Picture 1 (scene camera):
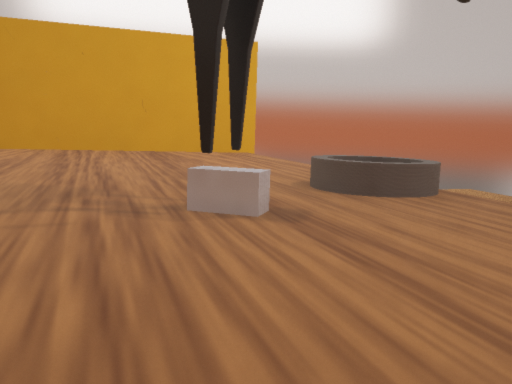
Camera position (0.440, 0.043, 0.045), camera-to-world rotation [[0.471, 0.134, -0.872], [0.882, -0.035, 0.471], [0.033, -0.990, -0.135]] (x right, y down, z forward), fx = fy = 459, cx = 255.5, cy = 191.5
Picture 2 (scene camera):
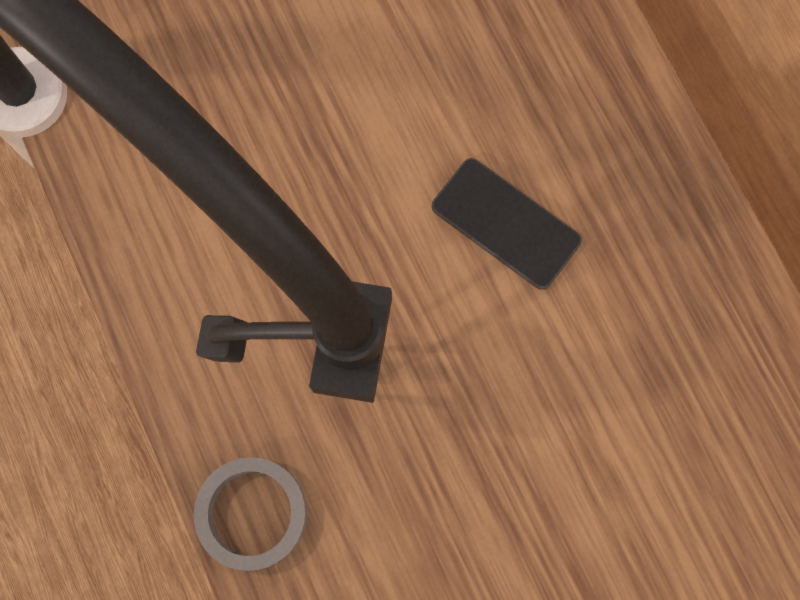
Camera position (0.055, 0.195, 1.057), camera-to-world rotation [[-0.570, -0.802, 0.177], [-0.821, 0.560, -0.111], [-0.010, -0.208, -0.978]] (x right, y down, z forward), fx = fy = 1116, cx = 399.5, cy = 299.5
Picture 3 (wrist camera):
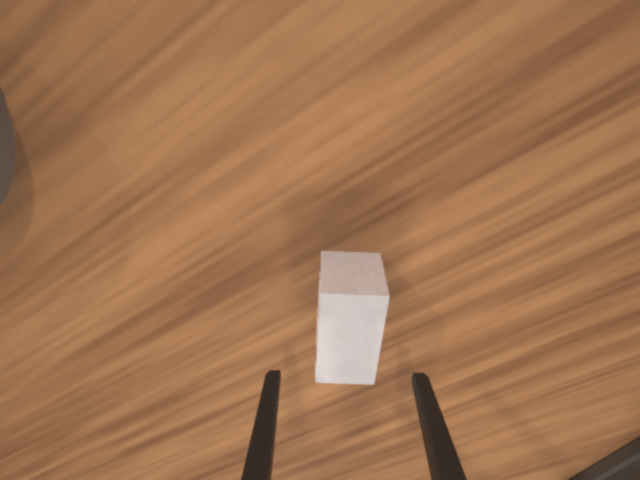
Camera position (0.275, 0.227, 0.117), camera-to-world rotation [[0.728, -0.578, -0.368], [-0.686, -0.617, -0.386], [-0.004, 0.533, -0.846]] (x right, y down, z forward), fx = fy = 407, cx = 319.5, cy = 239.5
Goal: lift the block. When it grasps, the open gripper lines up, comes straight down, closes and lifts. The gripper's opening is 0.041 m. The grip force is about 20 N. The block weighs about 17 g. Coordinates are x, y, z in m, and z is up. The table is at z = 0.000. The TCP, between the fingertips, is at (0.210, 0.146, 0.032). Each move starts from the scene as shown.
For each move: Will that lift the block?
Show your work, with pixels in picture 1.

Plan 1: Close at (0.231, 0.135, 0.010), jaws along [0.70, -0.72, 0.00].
Open fingertips: (202, 203) and (233, 192)
Their height above the table: 0.010 m
Way in: a finger hits the block at (237, 170).
Answer: No

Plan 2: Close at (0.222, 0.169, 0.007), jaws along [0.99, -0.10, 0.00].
Open fingertips: (254, 193) and (284, 204)
Their height above the table: 0.007 m
Way in: clear.
The fingers overlap it by 0.016 m from their tips.
They meet a corner or a slope.
That's too steep for friction to hold.
Answer: No

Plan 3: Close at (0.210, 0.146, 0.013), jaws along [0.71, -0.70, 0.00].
Open fingertips: (207, 190) and (234, 182)
Their height above the table: 0.013 m
Way in: clear.
The fingers overlap it by 0.010 m from their tips.
Width at the pads: 0.020 m
Once gripped, the pads press on it head-on.
Weight: about 17 g
Center of mass: (229, 189), 0.005 m horizontally from the middle of where it's gripped
The pads can hold that.
Answer: Yes

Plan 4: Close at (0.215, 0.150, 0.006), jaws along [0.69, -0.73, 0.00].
Open fingertips: (216, 205) and (244, 195)
Their height above the table: 0.006 m
Way in: clear.
The fingers overlap it by 0.017 m from their tips.
Width at the pads: 0.020 m
Once gripped, the pads press on it head-on.
Weight: about 17 g
Center of mass: (229, 189), 0.002 m horizontally from the middle of where it's gripped
The pads can hold that.
Answer: Yes

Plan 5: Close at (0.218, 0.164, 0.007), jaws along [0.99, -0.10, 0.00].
Open fingertips: (244, 192) and (272, 203)
Their height above the table: 0.007 m
Way in: clear.
The fingers overlap it by 0.016 m from their tips.
They meet a corner or a slope.
That's too steep for friction to hold.
Answer: No
